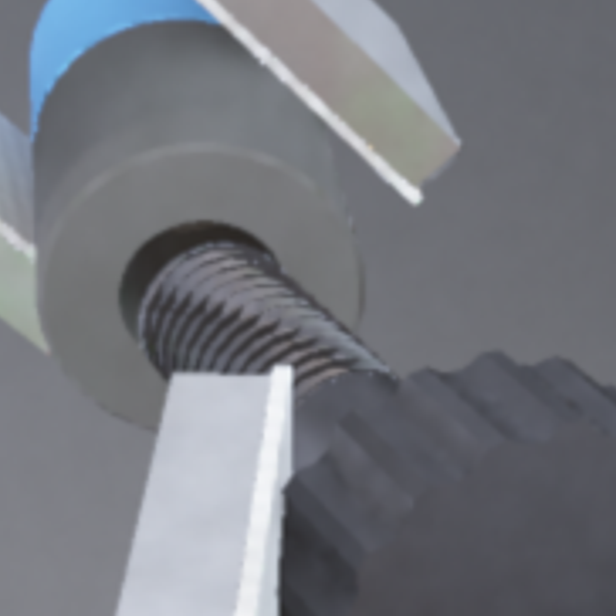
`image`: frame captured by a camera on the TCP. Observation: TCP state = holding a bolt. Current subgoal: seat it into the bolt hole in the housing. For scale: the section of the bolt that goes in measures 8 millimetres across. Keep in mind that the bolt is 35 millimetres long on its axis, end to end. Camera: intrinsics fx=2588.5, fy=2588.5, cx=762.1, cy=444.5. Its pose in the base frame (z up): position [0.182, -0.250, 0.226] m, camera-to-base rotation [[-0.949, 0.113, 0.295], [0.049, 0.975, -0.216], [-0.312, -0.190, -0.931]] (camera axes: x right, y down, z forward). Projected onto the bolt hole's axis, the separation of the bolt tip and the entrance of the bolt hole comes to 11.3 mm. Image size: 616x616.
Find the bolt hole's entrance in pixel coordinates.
(203, 297)

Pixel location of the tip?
(212, 314)

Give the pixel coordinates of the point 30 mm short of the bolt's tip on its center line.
(491, 591)

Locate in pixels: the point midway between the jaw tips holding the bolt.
(499, 550)

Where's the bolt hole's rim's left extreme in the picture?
(119, 308)

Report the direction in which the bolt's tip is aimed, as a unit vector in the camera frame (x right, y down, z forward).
[-0.53, -0.41, 0.74]

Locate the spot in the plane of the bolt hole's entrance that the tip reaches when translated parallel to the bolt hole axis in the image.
(198, 224)

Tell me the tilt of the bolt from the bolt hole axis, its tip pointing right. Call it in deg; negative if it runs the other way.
-18

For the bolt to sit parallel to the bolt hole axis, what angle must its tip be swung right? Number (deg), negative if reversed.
18

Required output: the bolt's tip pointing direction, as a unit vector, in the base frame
[0.68, -0.59, -0.44]

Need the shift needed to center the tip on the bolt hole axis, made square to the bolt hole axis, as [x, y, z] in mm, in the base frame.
[1.1, 3.2, -2.5]

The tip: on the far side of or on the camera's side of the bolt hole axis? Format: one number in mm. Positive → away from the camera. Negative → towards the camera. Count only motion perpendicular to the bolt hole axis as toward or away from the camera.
-4

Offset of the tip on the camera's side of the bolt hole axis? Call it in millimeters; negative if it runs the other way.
4

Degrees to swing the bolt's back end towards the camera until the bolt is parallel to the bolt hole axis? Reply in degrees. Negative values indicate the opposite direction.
1

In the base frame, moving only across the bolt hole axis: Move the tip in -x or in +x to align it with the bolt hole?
+x
